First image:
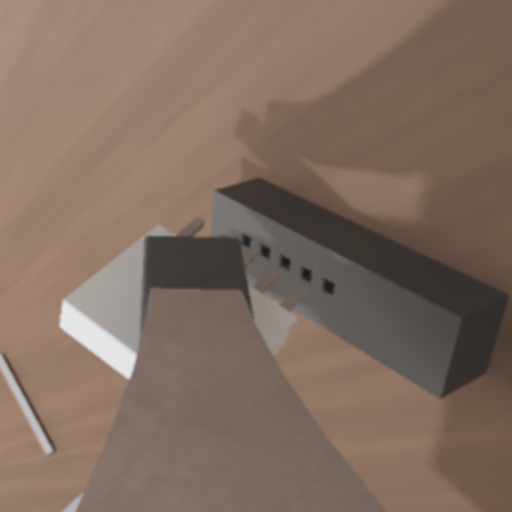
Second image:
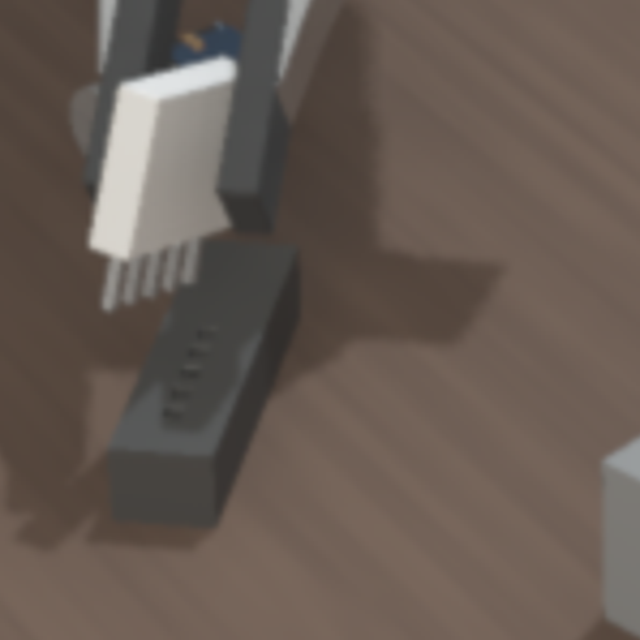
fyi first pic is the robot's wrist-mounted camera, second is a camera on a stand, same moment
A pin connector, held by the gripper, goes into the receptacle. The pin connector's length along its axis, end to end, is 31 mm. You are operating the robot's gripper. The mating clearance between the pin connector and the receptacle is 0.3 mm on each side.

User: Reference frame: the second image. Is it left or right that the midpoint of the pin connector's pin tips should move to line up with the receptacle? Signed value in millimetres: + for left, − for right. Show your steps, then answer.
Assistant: Leading end at (149, 295), receptacle at (190, 371)
Gap along the axis ≈ 10.3 mm
Pushed straight in, it lands at (153, 360)
Its miss has a component of 35.9 px left
Scale that way ≈ 7.39 px/mm
Offset = 35.9 / 7.39 = 4.9 mm
Final answer: -4.9
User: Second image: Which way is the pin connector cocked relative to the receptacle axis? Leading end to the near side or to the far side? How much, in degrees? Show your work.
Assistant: If it were straight, the pin connector would be seen about 59° from end-on
It's seen about 72° from end-on
Its tail end leans 72 - 59 = 13° to the far side, so its leading end points to the near side
Final answer: Near side, 13 degrees
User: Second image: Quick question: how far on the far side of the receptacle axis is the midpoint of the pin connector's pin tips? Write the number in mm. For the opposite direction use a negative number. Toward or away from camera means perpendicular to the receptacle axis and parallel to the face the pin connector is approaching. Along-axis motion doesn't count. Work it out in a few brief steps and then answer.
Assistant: The second image: leading end at (149, 295), receptacle at (190, 371)
The first image: leading end at (250, 255), receptacle at (284, 263)
Let g be the gap along the axis, d the offset away from the second image's camera, and s the offset to the right in the second image
s ≈ -4.9 mm
In the second image it looks 10.6 mm out along the axis: 0.85 g + 0.53 d = 10.6
In the first image it looks 4.6 mm out along the axis: 0.76 g - 0.6 d + 0.25 s = 4.6
Solving: g = 10.3 mm, d = 3.4 mm
Final answer: 3.4
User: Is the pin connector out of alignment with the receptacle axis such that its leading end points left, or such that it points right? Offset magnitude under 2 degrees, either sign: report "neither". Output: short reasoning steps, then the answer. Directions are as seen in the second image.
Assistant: Leading end at (149, 295)
30 mm back along its center line: (190, 83)
If it were straight, that would be at (137, 100)
The difference has a component of 53.4 px right
At about 7.53 px/mm, that's 53.4 / 7.53 = 7.1 mm
Its tail end leans asin(7.1 / 30) = 14° that way, so its leading end points left
Final answer: Left
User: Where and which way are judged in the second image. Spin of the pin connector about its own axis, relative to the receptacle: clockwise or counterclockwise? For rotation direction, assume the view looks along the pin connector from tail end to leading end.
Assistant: Clockwise
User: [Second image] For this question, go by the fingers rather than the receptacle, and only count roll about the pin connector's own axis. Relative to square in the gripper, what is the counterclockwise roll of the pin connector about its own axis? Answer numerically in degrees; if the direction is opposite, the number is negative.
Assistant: -18
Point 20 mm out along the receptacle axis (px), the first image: (194, 296)
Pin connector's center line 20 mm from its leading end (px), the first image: (177, 323)
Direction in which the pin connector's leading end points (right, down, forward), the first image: [0.62, -0.54, 0.57]
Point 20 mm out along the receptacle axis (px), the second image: (182, 243)
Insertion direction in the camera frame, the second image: [0.02, 0.90, 0.43]
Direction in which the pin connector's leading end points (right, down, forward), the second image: [-0.19, 0.96, 0.19]
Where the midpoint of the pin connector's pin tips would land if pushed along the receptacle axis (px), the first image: (296, 238)
